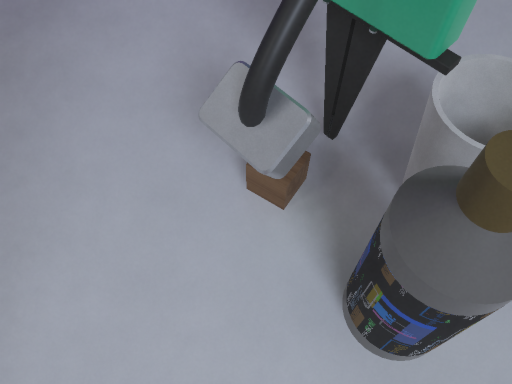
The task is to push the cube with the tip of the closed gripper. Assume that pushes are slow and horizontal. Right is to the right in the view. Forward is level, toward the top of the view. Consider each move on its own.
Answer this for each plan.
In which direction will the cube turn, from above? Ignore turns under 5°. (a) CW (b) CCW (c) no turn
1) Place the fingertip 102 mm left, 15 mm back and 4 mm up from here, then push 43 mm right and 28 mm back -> b
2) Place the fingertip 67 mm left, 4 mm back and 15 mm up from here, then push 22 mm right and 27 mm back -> a
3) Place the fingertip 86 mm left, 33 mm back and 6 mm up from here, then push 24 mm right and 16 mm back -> b
